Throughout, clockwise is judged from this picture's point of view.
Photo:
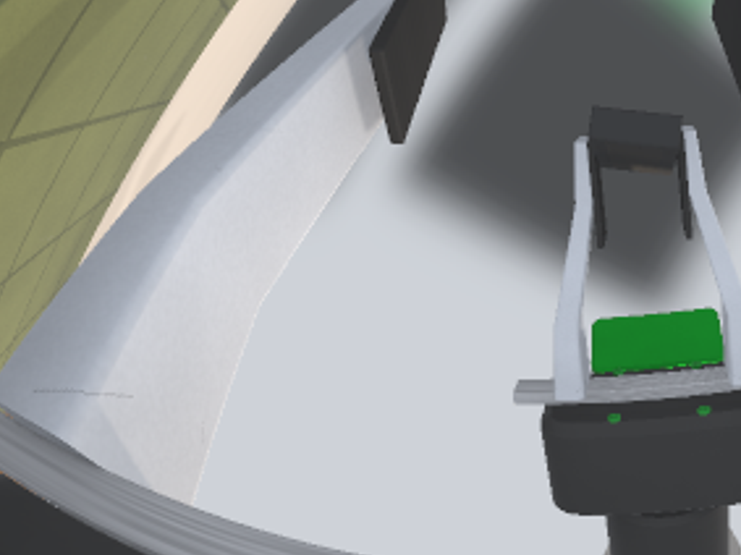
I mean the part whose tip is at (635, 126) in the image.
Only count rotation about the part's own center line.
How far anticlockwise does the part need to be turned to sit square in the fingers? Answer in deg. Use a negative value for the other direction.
12

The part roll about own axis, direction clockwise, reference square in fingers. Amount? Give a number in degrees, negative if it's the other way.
12
